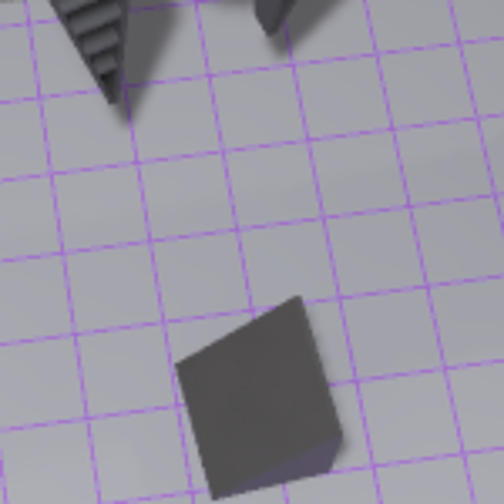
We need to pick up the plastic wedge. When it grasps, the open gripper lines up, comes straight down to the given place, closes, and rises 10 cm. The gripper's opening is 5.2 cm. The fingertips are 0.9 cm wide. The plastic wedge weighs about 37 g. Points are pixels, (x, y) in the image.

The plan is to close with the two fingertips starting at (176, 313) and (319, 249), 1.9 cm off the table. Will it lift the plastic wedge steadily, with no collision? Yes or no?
No
